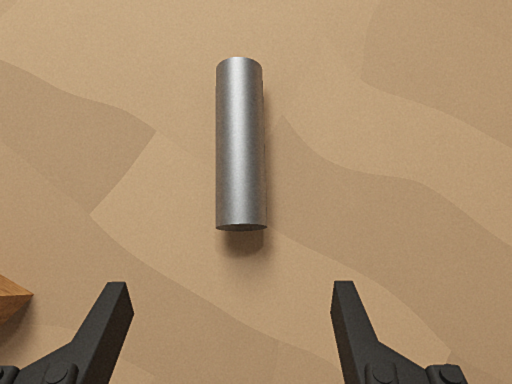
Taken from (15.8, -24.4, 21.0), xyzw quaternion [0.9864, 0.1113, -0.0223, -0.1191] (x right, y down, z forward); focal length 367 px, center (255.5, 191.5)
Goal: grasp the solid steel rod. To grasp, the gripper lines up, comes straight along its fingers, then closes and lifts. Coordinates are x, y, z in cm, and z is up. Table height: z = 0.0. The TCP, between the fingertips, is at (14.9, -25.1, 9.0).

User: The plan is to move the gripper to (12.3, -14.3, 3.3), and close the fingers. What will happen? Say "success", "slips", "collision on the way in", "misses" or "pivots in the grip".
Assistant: misses
